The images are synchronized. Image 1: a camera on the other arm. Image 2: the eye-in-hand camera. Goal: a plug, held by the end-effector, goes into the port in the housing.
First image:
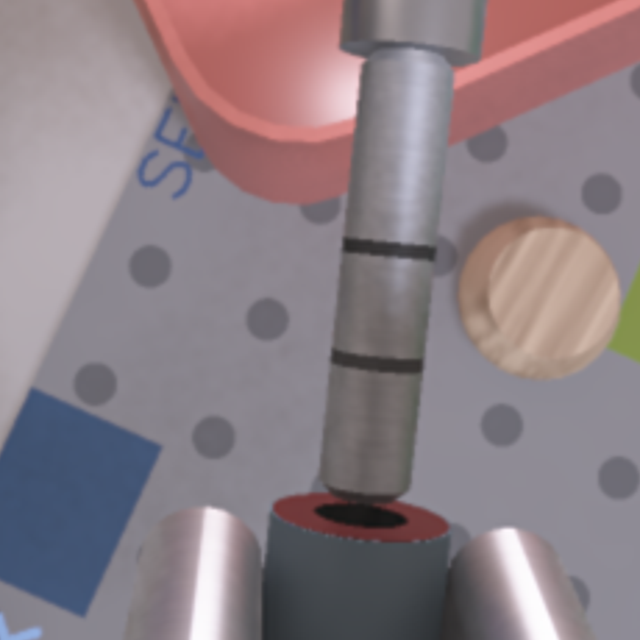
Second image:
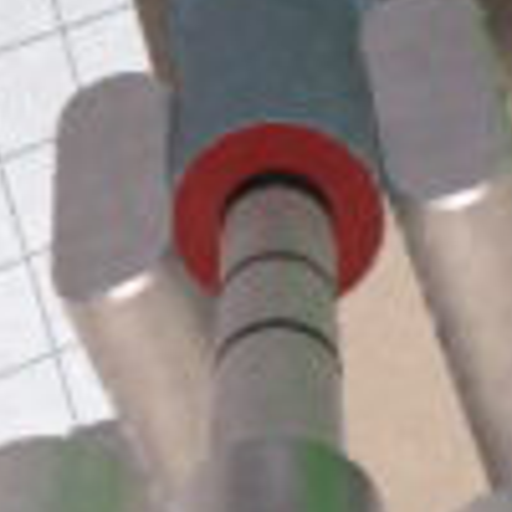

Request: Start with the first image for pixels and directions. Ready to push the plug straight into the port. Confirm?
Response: Yes. It's lined up and straight, so push it straight in.
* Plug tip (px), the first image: x=362, y=496
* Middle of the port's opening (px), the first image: x=360, y=515
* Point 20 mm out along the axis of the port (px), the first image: x=392, y=225
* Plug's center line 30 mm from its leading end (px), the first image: x=409, y=54
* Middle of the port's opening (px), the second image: x=277, y=220
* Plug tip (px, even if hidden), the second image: x=277, y=231
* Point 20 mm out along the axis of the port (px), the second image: x=278, y=397
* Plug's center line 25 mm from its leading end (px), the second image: x=278, y=469
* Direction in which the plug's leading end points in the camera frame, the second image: [0.02, -0.35, 0.94]
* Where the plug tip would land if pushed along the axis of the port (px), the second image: x=277, y=221
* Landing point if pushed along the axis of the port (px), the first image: x=360, y=516
